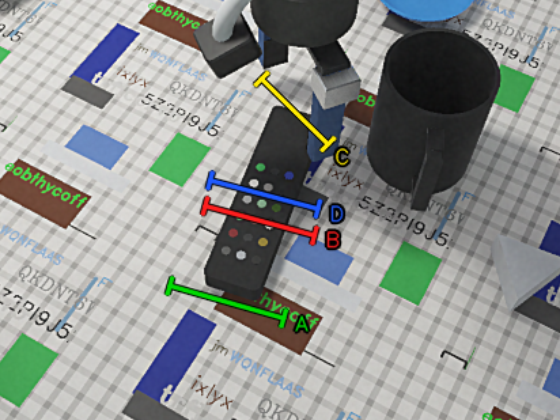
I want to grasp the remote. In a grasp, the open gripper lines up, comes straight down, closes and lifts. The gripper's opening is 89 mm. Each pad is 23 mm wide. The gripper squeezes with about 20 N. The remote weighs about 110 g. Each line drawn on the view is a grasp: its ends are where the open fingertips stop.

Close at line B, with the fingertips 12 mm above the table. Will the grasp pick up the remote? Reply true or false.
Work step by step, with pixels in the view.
Open fingertips: [205, 205] and [314, 235]
Way in: clear.
The fingers overlap it by 6 mm from their tips.
Width at the pads: 44 mm
Once gripped, the pads press on it head-on.
Weight: about 110 g
Center of mass: [266, 197], 24 mm horizontally from the middle of where it's gripped
The pads can hold that.
Answer: true
